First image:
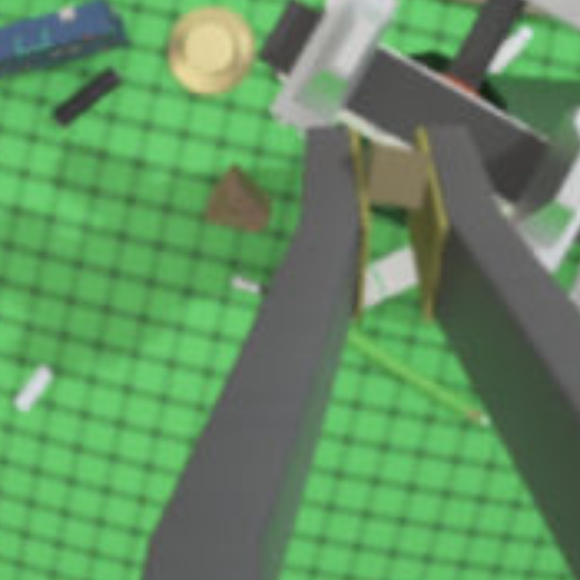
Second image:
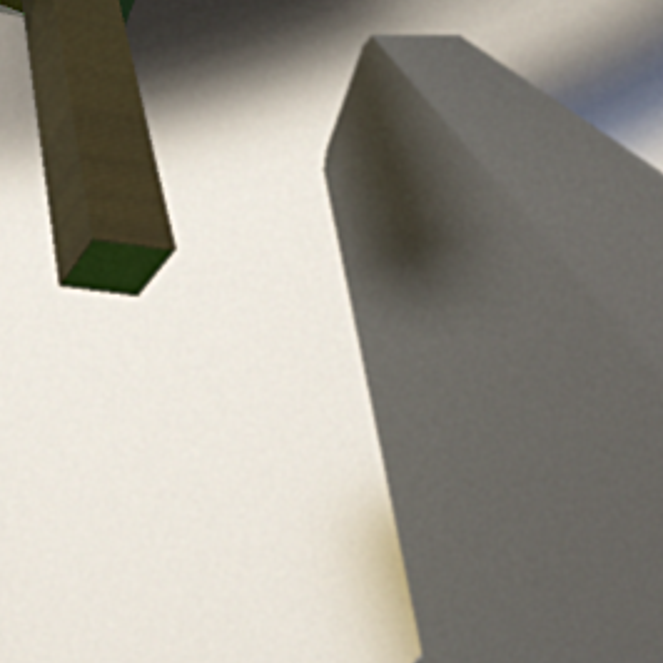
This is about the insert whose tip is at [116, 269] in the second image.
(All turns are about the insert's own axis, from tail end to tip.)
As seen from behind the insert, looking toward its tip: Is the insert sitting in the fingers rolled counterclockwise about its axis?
no
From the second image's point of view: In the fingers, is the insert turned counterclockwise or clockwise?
counterclockwise
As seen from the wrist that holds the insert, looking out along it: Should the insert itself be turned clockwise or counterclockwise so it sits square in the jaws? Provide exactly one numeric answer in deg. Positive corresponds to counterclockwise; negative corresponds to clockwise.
12
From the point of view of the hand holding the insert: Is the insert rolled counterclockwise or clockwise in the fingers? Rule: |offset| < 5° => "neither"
clockwise
